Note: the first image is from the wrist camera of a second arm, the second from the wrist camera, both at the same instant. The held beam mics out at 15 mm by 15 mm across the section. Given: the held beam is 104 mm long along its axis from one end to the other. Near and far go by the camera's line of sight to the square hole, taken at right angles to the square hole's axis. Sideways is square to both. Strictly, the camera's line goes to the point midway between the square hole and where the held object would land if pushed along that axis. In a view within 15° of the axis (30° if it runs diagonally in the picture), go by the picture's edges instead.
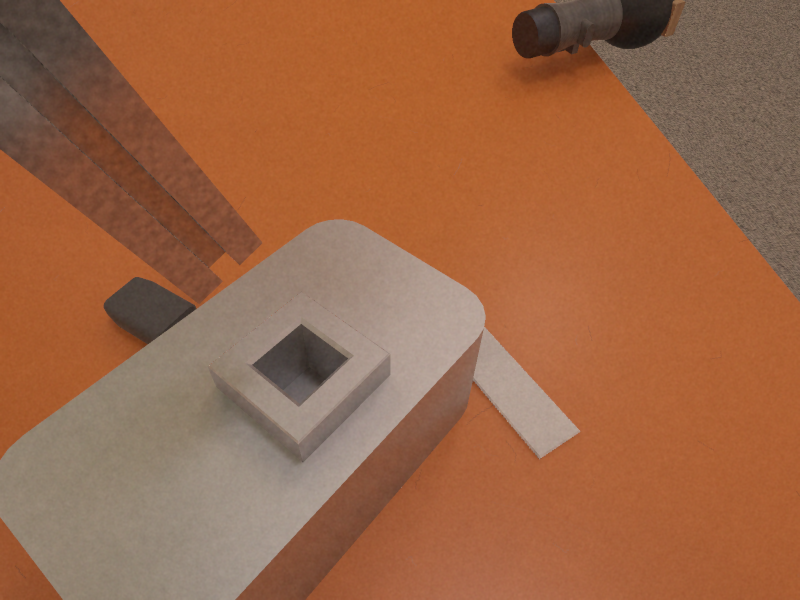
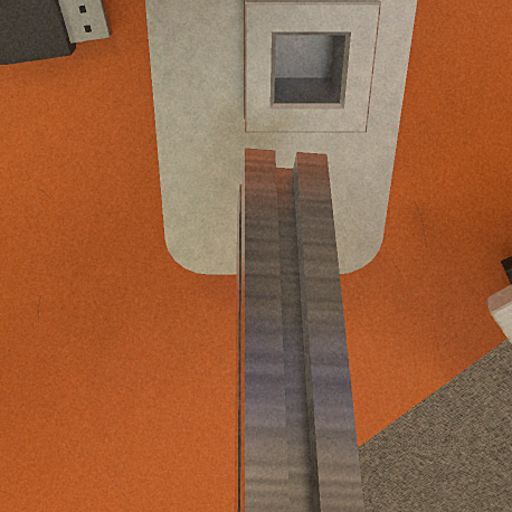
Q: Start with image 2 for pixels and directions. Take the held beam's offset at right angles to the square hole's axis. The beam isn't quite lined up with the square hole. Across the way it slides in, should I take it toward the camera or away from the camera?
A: toward
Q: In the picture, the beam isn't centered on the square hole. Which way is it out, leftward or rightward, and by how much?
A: Leftward, 9.8 mm
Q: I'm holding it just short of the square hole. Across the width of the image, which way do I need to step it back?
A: To the right.
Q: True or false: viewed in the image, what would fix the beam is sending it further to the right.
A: True
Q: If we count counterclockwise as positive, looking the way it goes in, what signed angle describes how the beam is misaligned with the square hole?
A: -6°
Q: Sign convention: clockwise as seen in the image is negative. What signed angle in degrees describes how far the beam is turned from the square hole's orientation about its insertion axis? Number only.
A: -6
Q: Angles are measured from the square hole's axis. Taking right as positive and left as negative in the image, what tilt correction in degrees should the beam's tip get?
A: -4°
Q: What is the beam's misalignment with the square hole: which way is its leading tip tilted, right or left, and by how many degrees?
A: Right, 4 degrees
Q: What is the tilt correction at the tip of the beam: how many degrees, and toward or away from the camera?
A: 19° away from the camera
